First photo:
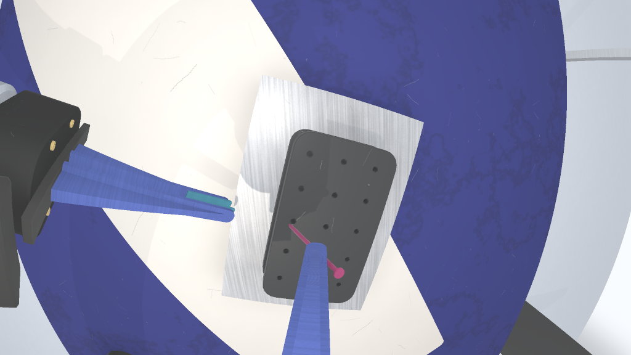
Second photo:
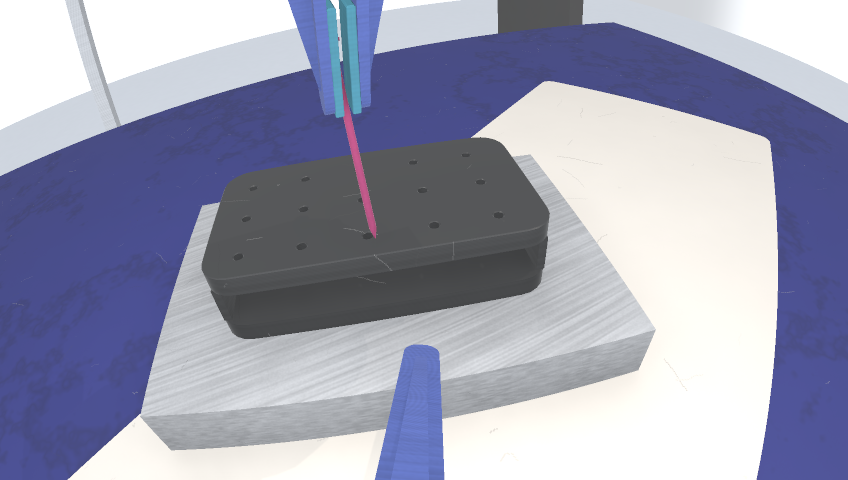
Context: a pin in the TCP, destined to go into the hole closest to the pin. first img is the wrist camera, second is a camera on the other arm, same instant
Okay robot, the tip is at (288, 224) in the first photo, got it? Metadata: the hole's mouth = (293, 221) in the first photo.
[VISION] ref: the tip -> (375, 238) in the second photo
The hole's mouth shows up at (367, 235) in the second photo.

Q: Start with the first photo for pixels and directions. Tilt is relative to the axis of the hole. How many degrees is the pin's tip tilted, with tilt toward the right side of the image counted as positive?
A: -16°
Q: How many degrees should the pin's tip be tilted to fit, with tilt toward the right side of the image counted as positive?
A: 16°
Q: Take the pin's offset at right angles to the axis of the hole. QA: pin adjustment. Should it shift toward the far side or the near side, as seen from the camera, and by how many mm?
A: Near side, 1.1 mm
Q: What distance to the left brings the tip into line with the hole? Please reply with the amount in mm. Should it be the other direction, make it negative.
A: -3.2
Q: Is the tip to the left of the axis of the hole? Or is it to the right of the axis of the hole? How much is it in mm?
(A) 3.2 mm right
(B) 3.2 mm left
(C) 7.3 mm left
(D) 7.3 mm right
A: B
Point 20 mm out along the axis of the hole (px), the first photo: (296, 234)
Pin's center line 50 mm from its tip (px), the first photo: (326, 260)
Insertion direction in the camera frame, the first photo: [-0.17, -0.23, 0.96]
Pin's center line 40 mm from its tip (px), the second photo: (346, 114)
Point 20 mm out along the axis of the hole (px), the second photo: (358, 181)
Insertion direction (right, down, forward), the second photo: [0.07, 0.78, 0.62]
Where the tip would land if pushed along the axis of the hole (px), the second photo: (375, 238)
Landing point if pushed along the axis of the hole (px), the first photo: (288, 223)
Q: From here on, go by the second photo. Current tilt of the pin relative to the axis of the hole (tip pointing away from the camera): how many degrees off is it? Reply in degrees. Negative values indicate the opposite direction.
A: -15
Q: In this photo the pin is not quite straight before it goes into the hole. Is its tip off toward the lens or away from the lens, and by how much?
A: Toward the lens, 15°
